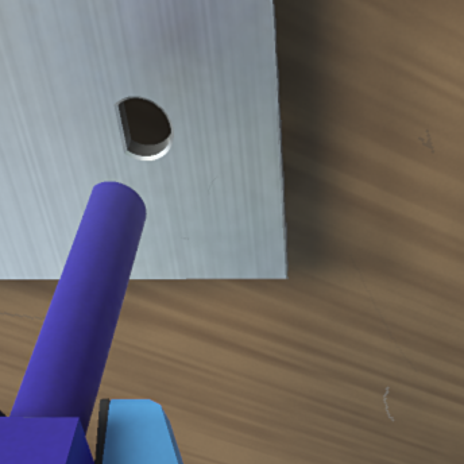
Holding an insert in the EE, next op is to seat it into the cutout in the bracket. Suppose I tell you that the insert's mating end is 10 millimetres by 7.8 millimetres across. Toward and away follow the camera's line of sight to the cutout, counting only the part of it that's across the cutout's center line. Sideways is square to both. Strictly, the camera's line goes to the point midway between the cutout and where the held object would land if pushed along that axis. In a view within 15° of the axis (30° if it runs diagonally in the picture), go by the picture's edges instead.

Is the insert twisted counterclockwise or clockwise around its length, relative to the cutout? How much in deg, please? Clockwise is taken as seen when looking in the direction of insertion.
0°
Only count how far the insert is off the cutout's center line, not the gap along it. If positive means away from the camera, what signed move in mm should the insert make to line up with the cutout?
+1 mm
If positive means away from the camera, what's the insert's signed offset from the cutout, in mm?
-1 mm
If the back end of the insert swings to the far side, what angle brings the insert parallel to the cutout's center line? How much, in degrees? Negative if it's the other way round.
-1
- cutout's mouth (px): (140, 129)
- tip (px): (116, 208)
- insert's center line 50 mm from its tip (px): (44, 430)
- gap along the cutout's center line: 29 mm
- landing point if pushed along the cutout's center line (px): (143, 124)
